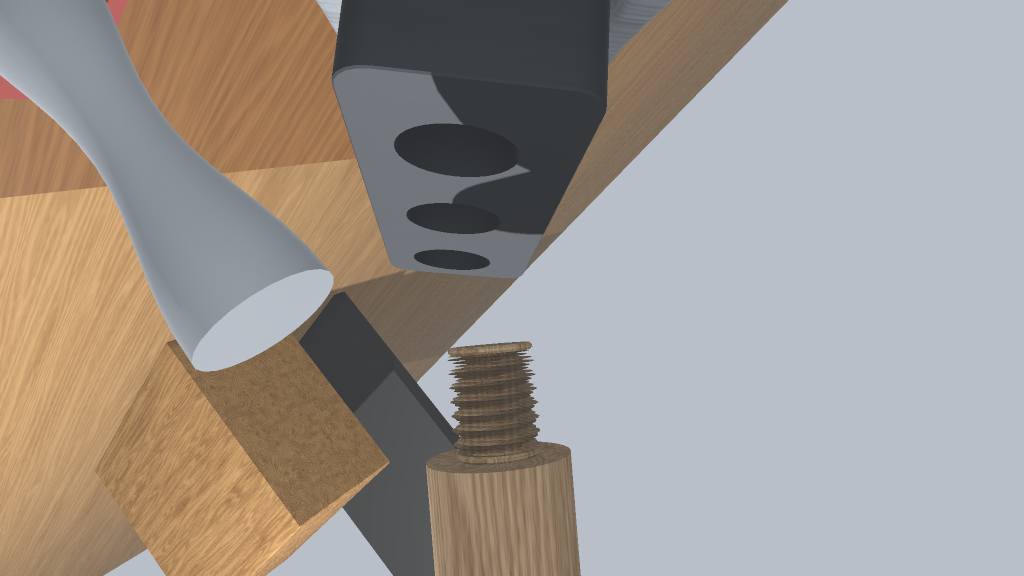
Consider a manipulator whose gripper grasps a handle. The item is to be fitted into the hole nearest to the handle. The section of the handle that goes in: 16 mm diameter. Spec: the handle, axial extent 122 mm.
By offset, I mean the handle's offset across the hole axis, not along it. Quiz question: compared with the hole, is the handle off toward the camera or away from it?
Away from it
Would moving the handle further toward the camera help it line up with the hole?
Yes
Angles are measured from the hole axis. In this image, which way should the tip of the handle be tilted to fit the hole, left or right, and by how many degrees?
Right, 9 degrees
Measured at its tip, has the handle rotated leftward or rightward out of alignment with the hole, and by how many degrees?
Leftward, 9°
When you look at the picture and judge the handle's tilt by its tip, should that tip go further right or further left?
The tip should go further right.
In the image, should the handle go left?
Yes
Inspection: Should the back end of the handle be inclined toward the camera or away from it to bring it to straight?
The back end should be inclined 9° toward the camera.
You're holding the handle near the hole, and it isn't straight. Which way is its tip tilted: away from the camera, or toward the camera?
toward
